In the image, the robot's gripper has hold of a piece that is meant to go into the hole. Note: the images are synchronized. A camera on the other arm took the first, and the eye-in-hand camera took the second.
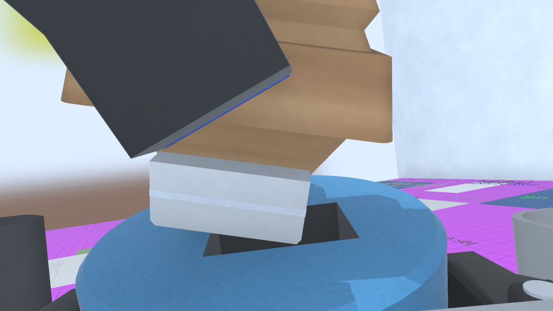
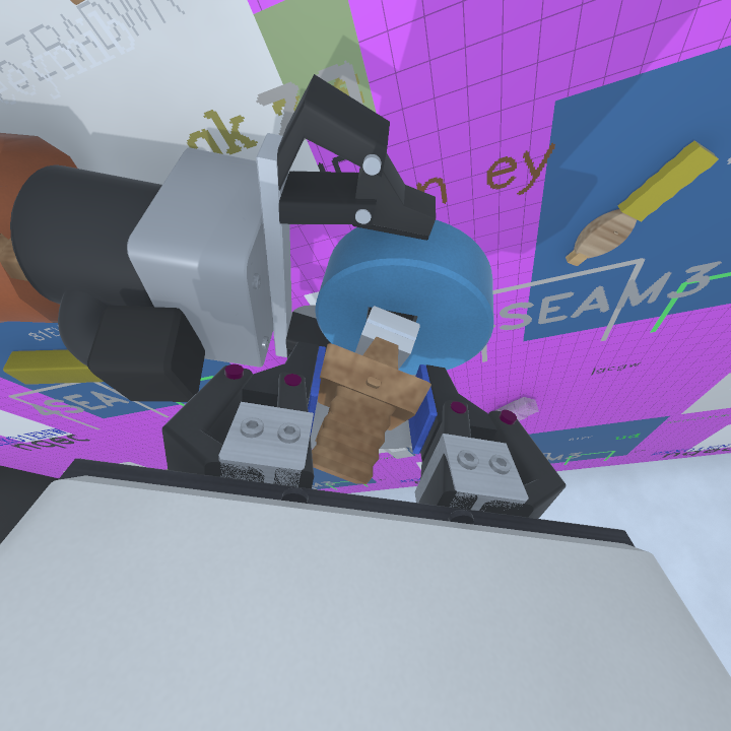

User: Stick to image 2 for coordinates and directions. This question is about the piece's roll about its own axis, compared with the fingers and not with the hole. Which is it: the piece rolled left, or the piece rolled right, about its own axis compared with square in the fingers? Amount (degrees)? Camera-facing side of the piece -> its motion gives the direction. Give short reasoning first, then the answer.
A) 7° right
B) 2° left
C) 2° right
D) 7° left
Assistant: Across its leading end, its midline runs from [369, 320] to [410, 336]
Square in the fingers, that would run from [369, 320] to [410, 337]
So it's rolled about 2° left
Answer: B
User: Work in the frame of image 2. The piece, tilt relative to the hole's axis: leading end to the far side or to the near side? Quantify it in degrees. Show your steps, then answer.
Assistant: If it were straight, the piece would be seen about 52° from end-on
It's seen about 64° from end-on
Its back end leans 64 - 52 = 12° to the far side, so its leading end points to the near side
Answer: near side, 12°
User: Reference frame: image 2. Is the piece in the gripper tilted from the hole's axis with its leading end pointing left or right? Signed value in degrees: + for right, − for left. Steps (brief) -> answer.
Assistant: Leading end at [389, 328]
50 mm back along its center line: [338, 465]
If it were straight, that would be at [367, 467]
The difference has a component of 30.2 px left
At about 3.37 px/mm, that's 30.2 / 3.37 = 9.0 mm
Its back end leans asin(9.0 / 50) = 10° that way, so its leading end points right
Answer: 10
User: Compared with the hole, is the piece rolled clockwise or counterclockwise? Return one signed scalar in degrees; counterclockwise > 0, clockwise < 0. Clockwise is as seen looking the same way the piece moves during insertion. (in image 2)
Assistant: -6
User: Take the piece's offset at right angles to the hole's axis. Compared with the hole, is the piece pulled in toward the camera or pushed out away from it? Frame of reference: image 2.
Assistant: Pulled in
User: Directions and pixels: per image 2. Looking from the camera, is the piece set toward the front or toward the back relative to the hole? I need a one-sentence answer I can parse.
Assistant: It is set toward the front.
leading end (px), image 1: [233, 210]
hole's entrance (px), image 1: [278, 225]
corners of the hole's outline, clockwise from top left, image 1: [215, 216], [336, 202], [359, 237], [202, 256]
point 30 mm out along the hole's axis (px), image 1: [259, 57]
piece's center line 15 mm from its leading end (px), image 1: [240, 131]
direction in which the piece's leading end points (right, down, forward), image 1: [-0.11, 0.93, 0.35]
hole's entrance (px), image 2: [388, 332]
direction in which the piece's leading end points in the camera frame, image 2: [0.34, -0.88, 0.33]
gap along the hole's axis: 3.9 mm
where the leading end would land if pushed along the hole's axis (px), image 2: [391, 320]
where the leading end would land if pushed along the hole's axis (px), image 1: [236, 230]
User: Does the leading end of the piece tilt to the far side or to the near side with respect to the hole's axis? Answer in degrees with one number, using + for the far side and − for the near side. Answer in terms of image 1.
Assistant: 11
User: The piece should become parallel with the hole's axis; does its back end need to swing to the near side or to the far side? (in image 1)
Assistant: far side
